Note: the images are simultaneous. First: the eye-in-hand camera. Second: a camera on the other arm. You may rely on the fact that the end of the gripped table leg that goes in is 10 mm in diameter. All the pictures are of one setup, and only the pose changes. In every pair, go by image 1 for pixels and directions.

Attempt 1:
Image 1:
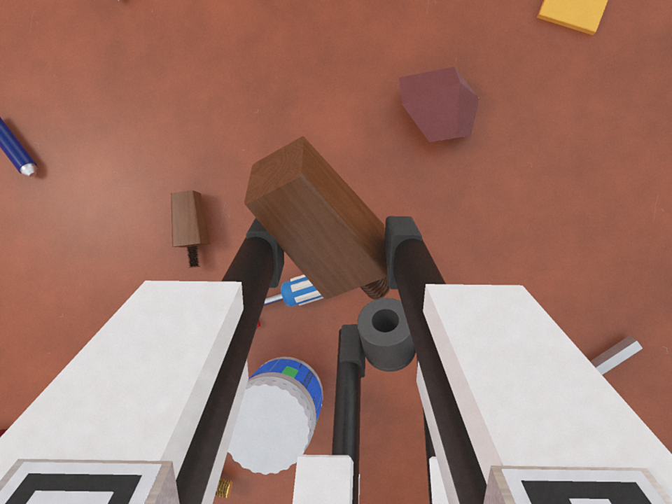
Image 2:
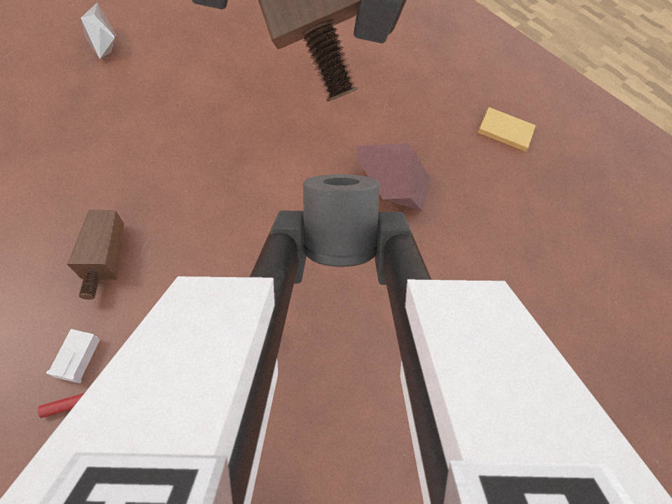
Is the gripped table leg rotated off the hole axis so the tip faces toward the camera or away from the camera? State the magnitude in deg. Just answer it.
3 degrees toward
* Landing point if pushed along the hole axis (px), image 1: (385, 324)
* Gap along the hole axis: 25.1 mm

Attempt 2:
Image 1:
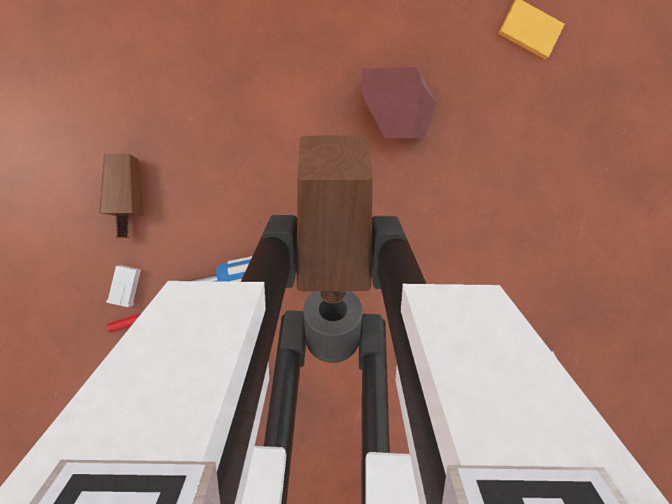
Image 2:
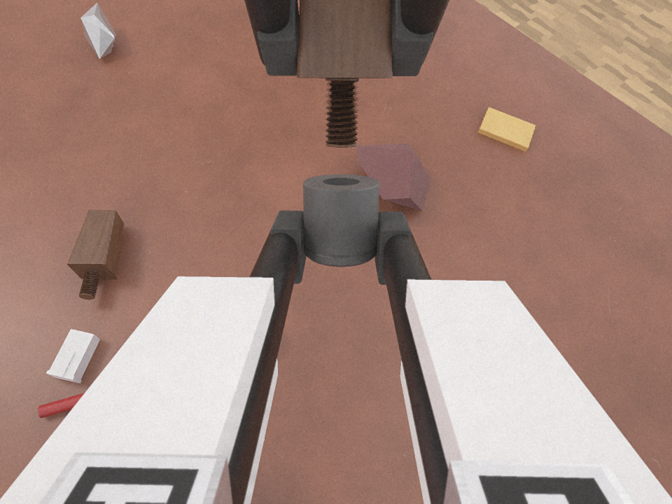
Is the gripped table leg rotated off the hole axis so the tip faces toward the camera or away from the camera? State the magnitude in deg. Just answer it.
0 degrees
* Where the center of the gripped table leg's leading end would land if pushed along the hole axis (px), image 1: (332, 309)
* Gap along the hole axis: 10.9 mm

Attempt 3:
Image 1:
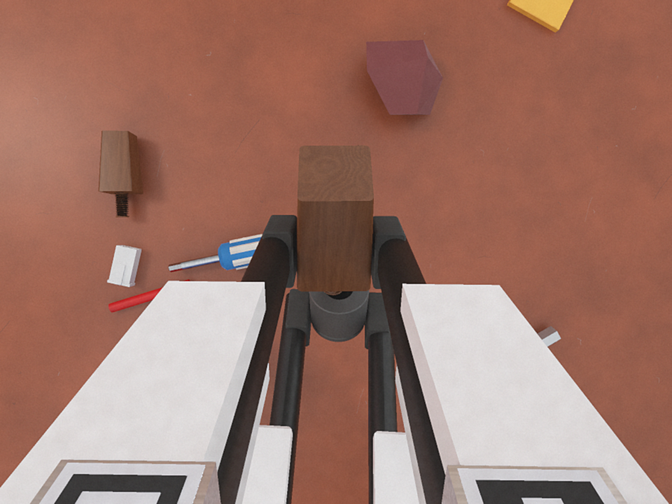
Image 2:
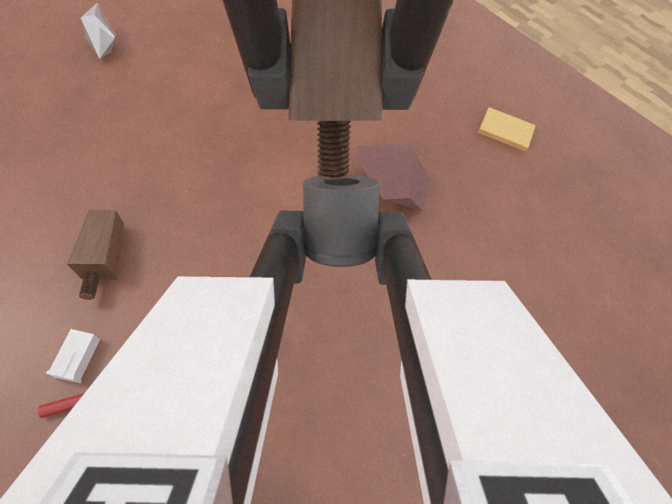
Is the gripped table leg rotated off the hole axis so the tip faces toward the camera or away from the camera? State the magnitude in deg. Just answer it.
6 degrees away
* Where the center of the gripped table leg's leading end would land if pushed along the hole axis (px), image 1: (332, 287)
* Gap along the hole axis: 1.9 mm
